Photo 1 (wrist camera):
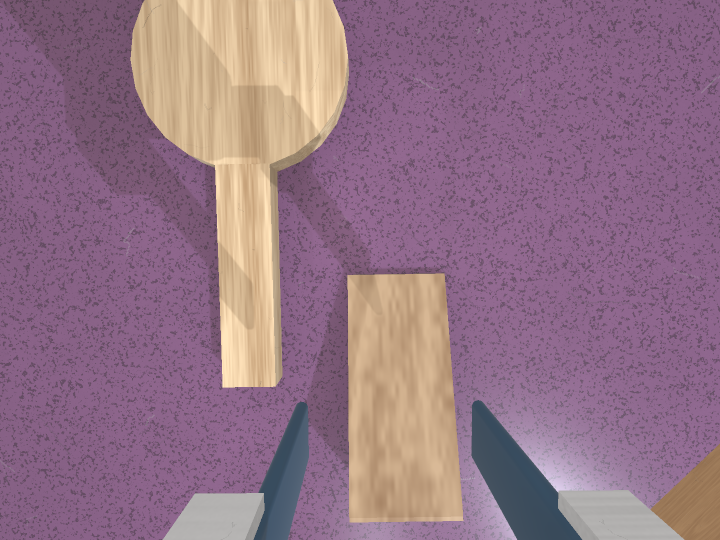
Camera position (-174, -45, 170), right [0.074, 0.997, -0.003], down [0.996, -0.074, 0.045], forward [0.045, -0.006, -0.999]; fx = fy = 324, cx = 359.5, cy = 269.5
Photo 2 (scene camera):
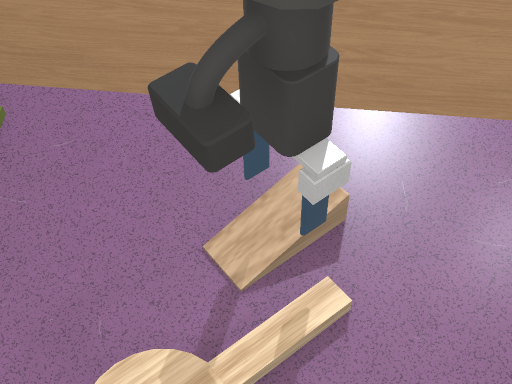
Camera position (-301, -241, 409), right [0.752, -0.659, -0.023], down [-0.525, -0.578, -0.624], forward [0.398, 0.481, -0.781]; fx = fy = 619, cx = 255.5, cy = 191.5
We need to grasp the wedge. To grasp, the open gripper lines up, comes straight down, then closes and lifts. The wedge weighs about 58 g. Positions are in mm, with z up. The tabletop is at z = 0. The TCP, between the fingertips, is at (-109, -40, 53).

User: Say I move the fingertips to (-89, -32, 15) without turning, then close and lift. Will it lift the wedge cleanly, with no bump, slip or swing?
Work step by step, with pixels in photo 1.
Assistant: Open fingertips: (339, 428) and (462, 427)
Their height above the table: 15 mm
Way in: clear.
The fingers overlap it by 12 mm from their tips.
Width at the pads: 49 mm
Once gripped, the pads press on it head-on.
Weight: about 58 g
Center of mass: (399, 411), 6 mm horizontally from the middle of where it's gripped
The pads can hold that.
Answer: Yes.

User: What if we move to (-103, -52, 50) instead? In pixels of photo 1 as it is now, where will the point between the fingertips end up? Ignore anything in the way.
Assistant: (358, 443)
